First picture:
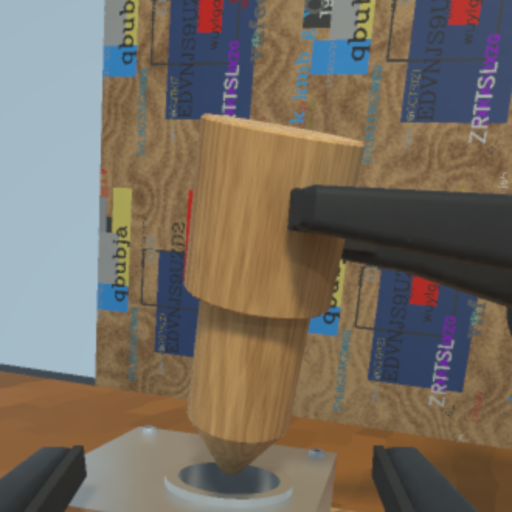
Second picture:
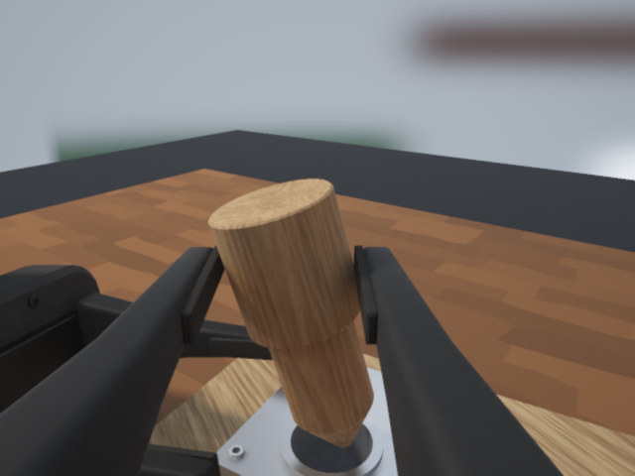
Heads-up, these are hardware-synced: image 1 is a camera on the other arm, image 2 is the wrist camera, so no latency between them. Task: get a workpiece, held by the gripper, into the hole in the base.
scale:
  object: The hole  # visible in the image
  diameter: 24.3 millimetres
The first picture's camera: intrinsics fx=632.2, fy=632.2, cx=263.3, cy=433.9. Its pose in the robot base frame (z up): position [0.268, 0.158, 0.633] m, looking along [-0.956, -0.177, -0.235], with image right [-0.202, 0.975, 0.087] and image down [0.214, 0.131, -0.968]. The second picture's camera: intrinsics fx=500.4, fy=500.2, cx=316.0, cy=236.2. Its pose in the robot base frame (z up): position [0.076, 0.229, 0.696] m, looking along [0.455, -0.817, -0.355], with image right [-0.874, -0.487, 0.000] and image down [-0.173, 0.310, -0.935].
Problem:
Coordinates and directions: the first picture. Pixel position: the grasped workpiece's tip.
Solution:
[230, 469]
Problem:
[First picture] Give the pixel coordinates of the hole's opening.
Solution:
[229, 477]
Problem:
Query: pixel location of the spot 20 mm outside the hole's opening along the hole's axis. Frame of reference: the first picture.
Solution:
[236, 394]
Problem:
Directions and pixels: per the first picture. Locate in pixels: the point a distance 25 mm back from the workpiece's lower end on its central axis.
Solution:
[245, 374]
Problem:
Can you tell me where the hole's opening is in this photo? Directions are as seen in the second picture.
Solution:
[331, 440]
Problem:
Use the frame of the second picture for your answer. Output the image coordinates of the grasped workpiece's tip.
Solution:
[344, 441]
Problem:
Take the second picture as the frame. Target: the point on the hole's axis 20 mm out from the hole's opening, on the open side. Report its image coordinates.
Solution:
[332, 383]
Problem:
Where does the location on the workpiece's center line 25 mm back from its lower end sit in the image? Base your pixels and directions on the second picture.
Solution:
[323, 371]
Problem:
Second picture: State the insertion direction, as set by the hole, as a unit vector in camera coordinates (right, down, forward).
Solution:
[0.00, 0.93, 0.36]
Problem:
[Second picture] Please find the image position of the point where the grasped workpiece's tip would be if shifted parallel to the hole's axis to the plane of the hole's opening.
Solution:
[344, 443]
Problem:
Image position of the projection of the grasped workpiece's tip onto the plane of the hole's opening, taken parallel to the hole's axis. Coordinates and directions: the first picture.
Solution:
[230, 472]
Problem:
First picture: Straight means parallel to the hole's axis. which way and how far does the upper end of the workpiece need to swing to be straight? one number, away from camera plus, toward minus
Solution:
+14°
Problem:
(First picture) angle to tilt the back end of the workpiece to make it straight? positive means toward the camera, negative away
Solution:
-14°
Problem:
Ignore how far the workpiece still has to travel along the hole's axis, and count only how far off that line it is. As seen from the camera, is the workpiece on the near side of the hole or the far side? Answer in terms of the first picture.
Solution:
far
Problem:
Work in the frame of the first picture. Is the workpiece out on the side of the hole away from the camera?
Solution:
Yes
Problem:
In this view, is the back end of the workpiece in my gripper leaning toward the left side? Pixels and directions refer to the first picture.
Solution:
No
